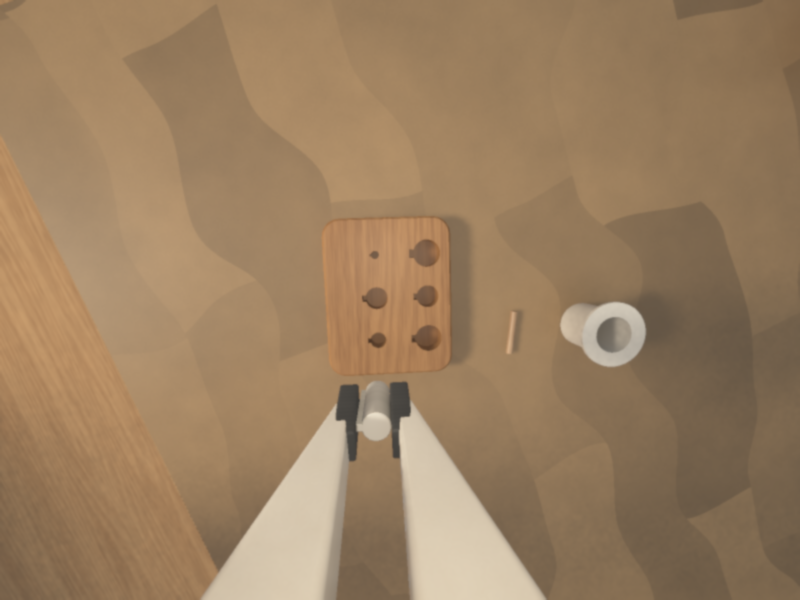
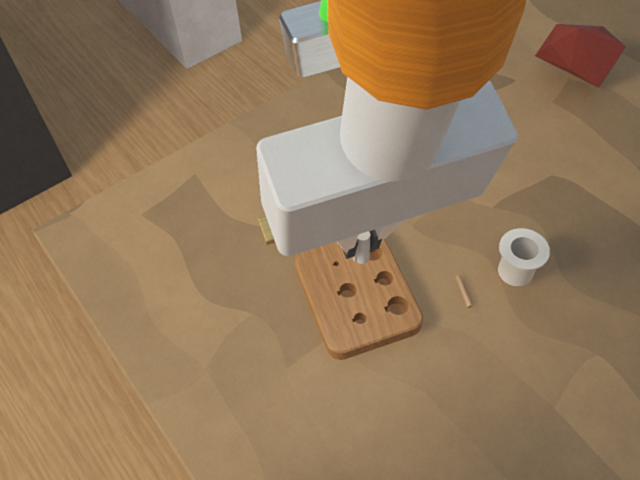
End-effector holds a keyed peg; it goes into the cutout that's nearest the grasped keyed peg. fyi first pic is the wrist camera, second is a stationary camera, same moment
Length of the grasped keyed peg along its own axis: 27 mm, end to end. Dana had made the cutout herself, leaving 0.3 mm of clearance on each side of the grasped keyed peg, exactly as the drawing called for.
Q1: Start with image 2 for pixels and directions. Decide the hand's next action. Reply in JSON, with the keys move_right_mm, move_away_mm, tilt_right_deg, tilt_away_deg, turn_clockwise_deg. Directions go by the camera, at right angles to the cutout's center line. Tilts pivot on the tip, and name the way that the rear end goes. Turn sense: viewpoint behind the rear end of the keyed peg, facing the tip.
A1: {"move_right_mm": 0.0, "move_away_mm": -0.2, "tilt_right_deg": 0, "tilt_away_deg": 0, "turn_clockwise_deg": 0}
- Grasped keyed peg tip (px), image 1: (377, 392)
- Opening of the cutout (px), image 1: (378, 340)
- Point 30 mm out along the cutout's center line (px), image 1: (378, 354)
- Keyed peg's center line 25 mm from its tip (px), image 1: (376, 424)
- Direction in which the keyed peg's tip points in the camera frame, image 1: [-0.05, -0.12, 0.99]
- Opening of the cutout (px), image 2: (360, 318)
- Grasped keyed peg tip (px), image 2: (362, 258)
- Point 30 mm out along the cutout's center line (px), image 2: (360, 297)
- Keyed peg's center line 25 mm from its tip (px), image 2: (363, 236)
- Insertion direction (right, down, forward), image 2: [0.03, 0.57, 0.82]
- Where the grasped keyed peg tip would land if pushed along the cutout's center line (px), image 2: (360, 317)
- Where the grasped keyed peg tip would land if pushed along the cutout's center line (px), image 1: (378, 340)
